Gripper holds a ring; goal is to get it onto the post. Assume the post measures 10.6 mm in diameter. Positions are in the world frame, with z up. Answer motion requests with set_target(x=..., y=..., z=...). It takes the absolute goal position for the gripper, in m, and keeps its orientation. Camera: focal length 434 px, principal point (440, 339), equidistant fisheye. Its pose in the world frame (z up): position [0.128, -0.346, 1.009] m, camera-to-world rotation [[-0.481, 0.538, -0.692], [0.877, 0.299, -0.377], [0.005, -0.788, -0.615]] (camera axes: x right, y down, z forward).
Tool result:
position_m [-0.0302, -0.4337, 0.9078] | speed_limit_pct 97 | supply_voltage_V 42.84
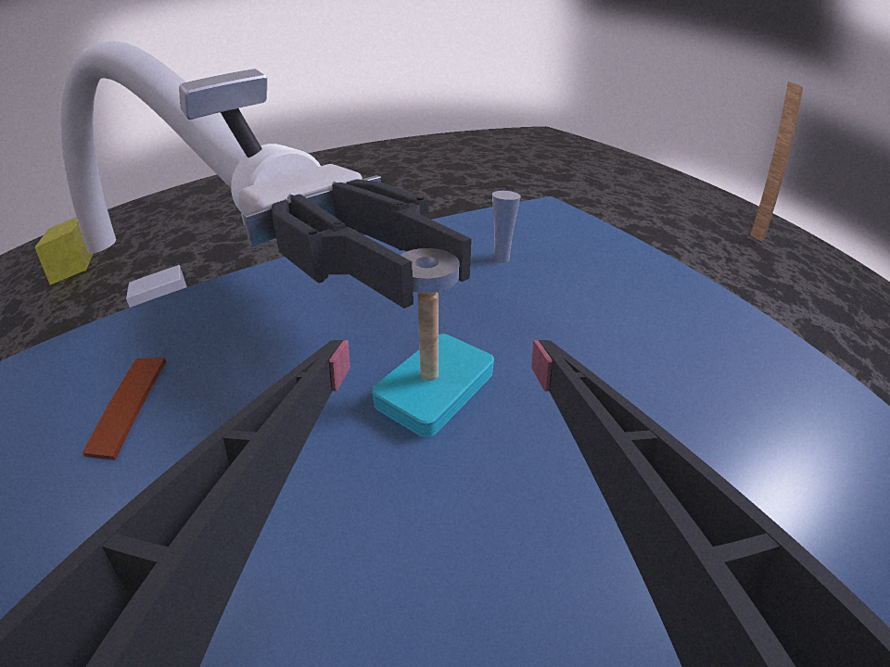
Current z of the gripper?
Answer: 0.9078 m
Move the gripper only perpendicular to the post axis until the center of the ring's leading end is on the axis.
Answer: set_target(x=-0.0303, y=-0.4333, z=0.9078)
